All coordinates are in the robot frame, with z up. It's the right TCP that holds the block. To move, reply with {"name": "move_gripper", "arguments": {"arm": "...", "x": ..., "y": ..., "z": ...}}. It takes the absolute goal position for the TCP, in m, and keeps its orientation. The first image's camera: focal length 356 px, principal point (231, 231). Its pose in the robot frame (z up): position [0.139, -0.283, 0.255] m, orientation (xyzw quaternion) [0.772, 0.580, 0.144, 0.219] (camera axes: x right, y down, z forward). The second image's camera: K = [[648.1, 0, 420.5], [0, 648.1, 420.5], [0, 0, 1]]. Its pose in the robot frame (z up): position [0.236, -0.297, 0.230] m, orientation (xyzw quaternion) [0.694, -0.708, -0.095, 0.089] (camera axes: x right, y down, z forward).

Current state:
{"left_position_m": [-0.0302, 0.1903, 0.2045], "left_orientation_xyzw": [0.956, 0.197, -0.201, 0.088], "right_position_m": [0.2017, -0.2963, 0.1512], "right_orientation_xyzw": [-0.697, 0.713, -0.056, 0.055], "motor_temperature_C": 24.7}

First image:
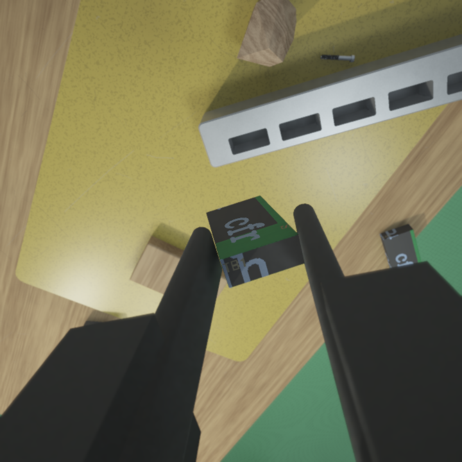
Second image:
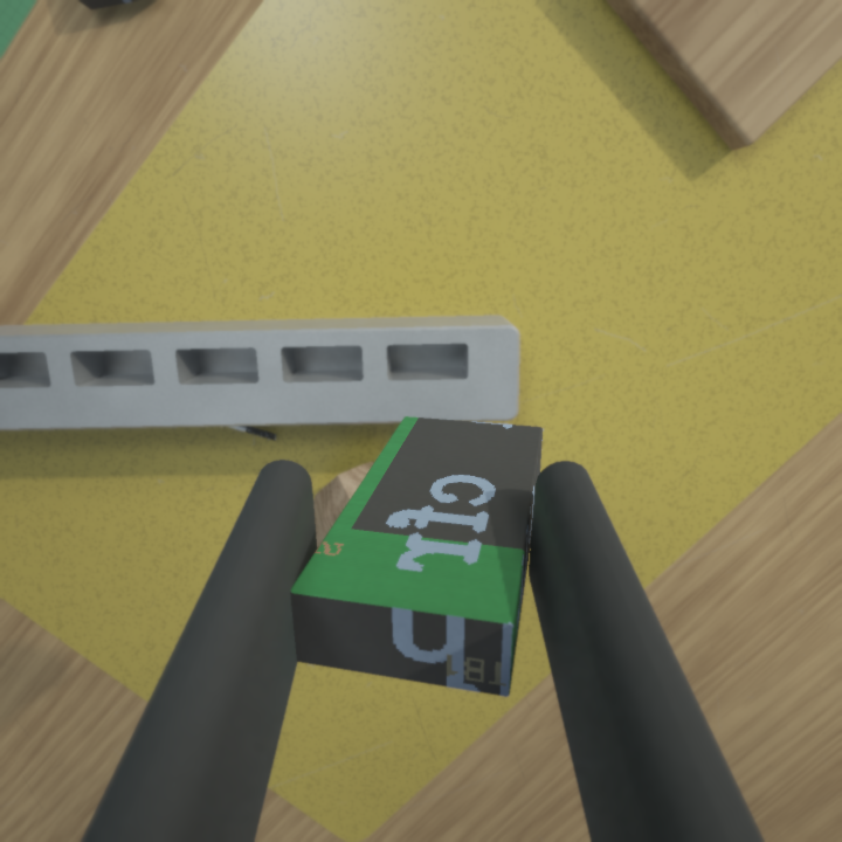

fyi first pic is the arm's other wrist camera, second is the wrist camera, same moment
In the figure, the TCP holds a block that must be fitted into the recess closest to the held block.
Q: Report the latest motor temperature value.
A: 24.7 C
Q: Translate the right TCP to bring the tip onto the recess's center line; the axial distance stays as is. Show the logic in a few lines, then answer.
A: Now at [0.2017, -0.2963, 0.1512]
Move by [-0.0014, 0.0071, 0.0000]
x: 0.2017 - 0.0014 = 0.2003
y: -0.2963 + 0.0071 = -0.2892
z: 0.1512 + 0.0000 = 0.1512
Final answer: {"name": "move_gripper", "arguments": {"arm": "right", "x": 0.2003, "y": -0.2892, "z": 0.1512}}
